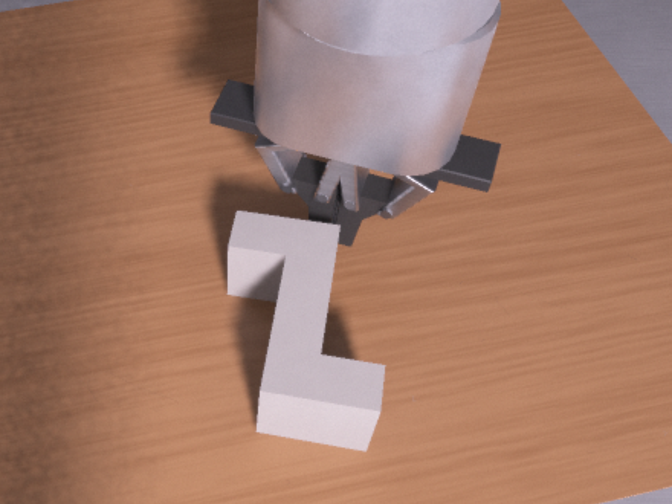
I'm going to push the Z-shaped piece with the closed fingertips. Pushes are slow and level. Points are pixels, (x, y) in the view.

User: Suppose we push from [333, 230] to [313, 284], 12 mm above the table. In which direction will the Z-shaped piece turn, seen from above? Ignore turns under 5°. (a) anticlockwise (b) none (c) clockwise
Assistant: b
